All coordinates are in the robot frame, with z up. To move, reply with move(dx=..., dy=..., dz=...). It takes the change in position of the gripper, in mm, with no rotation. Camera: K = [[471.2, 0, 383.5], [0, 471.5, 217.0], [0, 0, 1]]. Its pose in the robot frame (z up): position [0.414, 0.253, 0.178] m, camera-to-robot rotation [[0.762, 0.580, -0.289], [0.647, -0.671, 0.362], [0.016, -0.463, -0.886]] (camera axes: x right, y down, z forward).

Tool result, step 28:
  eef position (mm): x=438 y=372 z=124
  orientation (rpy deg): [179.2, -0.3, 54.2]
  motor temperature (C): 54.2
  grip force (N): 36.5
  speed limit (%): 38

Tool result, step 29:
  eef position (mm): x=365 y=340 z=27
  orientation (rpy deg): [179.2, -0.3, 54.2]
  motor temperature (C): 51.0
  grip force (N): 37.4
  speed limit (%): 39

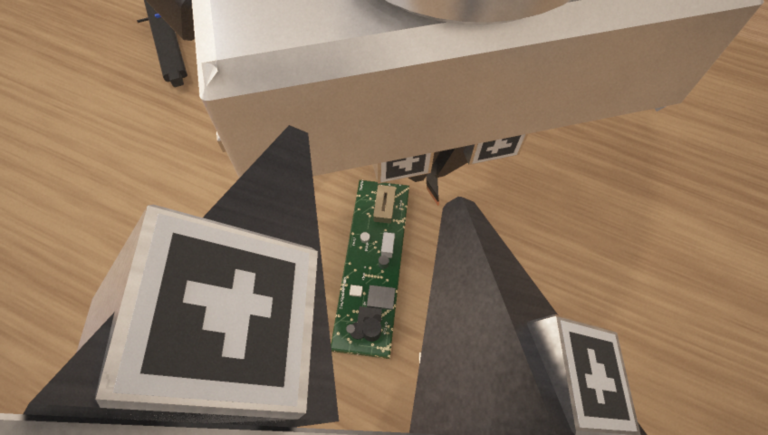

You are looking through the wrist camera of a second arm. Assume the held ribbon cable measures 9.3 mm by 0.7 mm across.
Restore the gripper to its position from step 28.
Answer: move(dx=73, dy=32, dz=97)
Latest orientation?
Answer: [179.2, -0.3, 54.2]
